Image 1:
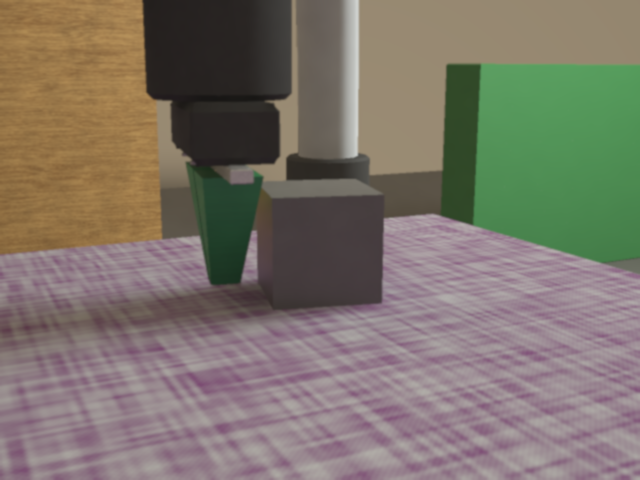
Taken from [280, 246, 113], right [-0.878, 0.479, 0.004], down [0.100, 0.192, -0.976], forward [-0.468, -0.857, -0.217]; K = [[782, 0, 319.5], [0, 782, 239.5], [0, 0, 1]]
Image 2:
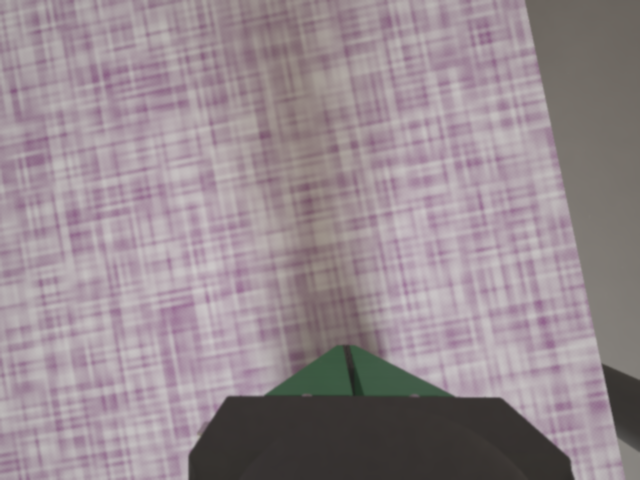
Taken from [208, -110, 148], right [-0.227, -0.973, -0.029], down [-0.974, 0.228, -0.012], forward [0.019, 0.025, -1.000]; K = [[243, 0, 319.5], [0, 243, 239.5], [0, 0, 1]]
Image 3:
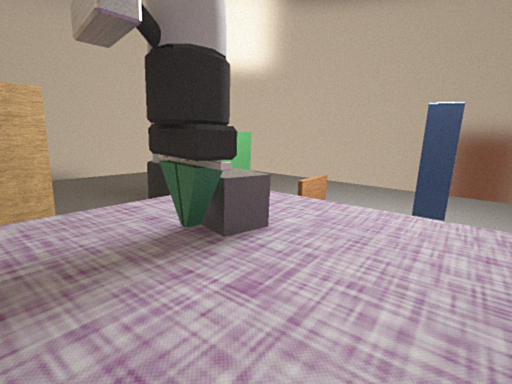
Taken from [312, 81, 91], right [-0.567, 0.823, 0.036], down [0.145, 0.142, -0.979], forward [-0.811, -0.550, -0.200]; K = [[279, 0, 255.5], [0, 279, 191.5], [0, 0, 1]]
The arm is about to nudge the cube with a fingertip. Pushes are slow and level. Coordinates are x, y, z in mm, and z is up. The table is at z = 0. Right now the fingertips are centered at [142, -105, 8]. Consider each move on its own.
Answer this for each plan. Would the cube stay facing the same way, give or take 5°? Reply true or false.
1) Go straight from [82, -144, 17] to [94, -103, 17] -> true
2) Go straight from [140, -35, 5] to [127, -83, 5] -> false
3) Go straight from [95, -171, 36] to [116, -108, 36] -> false
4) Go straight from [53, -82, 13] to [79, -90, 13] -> true
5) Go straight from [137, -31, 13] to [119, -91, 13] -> false
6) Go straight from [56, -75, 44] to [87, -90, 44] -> true
